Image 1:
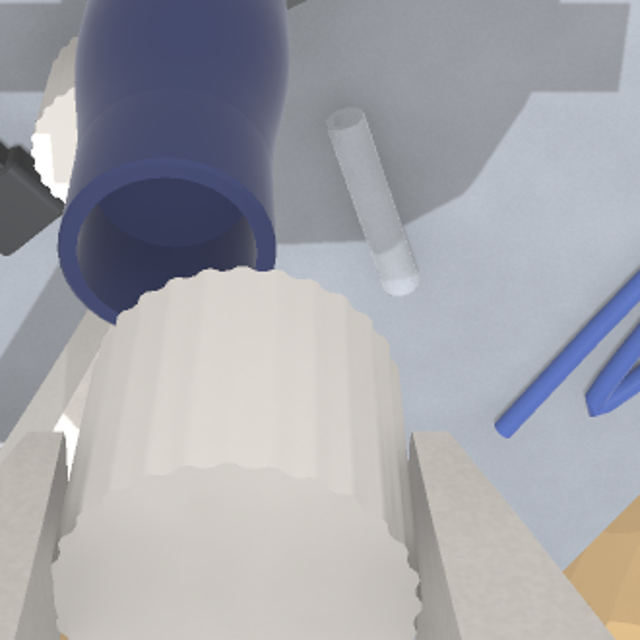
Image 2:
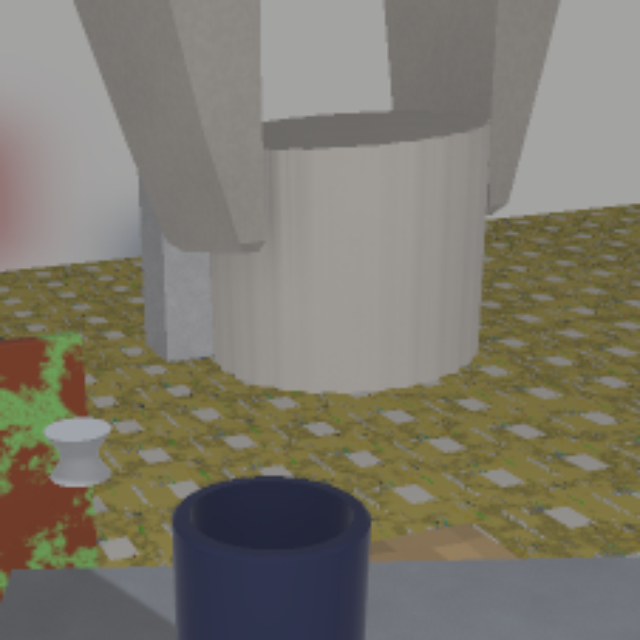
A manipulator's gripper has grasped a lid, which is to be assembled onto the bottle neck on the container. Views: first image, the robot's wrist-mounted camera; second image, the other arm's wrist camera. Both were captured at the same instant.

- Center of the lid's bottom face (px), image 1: [245, 392]
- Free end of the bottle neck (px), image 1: [166, 254]
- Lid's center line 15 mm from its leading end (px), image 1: [240, 490]
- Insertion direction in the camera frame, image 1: [0.00, -0.44, 0.90]
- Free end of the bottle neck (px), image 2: [270, 512]
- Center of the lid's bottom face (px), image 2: [343, 348]
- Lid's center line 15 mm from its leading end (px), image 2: [343, 240]
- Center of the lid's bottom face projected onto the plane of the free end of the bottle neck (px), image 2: [337, 502]
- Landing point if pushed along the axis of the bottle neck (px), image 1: [244, 269]
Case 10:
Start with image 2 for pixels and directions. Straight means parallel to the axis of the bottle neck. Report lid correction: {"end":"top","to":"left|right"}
{"end":"top","to":"right"}
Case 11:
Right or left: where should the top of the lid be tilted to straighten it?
right
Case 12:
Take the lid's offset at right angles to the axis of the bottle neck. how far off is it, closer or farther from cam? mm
farther, 4.2 mm
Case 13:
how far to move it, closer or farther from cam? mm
closer, 4.2 mm
